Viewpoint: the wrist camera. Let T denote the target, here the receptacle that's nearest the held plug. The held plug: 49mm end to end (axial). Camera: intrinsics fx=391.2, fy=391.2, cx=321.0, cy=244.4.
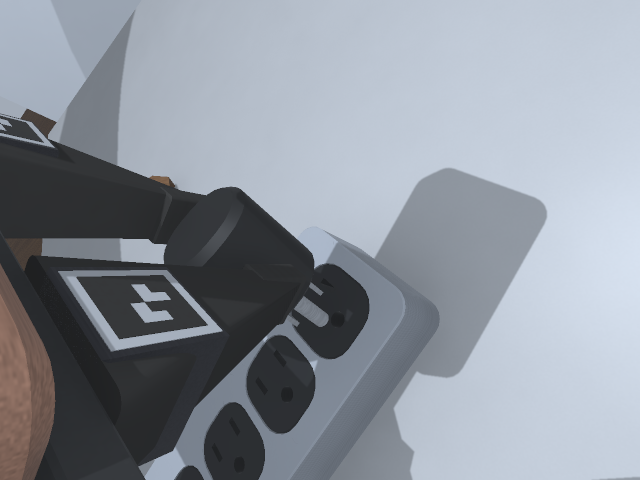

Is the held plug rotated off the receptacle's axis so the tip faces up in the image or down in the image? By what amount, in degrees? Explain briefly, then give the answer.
Tip at [313, 312]
30 mm back along its center line: [249, 265]
If it were straight, that would be at [246, 297]
The difference has a component of 32.4 px up in the image
At about 3.67 px/mm, that's 32.4 / 3.67 = 8.8 mm
Its rear end leans asin(8.8 / 30) = 17° that way, so its tip points down in the image
=> Down, 17 deg

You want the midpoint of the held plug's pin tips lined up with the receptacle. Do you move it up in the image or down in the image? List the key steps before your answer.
Tip at [313, 312], receptacle at [326, 309]
Gap along the axis ≈ 7.5 mm
Pushed straight in, it lands at [327, 315]
Its miss has a component of 6.0 px down in the image
Scale that way ≈ 2.96 px/mm
Offset = 6.0 / 2.96 = 2.0 mm
=> Up

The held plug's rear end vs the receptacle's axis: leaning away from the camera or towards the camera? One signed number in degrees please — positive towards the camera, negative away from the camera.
-7

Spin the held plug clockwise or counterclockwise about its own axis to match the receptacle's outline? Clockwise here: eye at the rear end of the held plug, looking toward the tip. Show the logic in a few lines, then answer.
Across its tip, its midline runs from [300, 330] to [327, 295]
Matched to the receptacle, that would run from [299, 328] to [328, 296]
So it's rolled about 7° counterclockwise
=> Clockwise

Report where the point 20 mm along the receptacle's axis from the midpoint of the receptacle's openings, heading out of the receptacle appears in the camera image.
[288, 299]

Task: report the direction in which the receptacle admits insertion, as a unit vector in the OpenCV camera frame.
[0.59, 0.27, 0.76]

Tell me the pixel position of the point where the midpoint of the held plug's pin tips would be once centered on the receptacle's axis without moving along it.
[313, 306]
